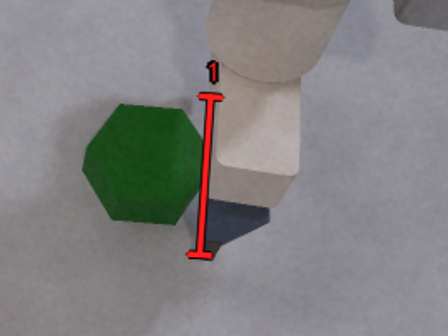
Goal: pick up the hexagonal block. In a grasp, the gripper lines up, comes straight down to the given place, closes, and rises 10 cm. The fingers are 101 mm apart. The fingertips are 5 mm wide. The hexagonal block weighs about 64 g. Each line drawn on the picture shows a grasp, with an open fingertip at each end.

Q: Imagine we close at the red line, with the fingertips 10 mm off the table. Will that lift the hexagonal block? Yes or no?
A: No
